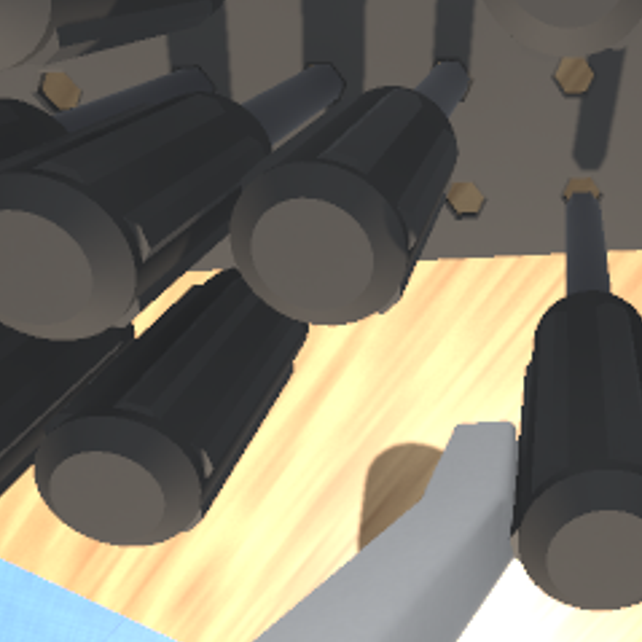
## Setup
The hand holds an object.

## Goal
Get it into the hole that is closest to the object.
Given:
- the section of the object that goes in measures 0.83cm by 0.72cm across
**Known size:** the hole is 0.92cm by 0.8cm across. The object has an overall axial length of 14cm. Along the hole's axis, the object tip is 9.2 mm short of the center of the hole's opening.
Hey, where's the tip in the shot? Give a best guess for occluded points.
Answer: (582, 206)
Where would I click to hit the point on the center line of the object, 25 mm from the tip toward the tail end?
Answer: (584, 237)
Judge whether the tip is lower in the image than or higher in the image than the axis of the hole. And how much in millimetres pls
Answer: 0 mm
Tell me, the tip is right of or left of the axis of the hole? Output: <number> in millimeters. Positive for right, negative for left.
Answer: 0
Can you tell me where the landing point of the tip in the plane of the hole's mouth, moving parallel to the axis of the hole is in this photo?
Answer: (582, 196)
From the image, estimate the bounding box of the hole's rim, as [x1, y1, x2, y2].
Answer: [564, 178, 599, 211]
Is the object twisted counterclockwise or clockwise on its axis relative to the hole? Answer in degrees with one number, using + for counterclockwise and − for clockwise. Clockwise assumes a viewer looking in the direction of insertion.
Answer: 0
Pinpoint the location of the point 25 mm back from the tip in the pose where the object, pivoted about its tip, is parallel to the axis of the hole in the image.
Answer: (584, 237)
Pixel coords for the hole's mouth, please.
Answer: (582, 195)
